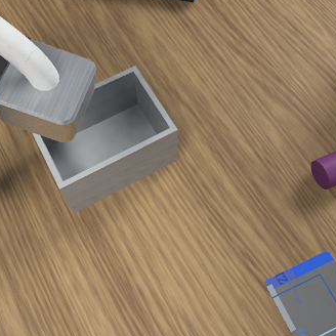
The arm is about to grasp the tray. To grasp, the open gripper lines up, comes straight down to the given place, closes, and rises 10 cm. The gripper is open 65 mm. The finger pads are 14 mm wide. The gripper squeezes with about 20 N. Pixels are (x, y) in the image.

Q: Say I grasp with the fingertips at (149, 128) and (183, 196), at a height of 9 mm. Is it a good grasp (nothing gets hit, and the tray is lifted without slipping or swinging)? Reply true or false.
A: false
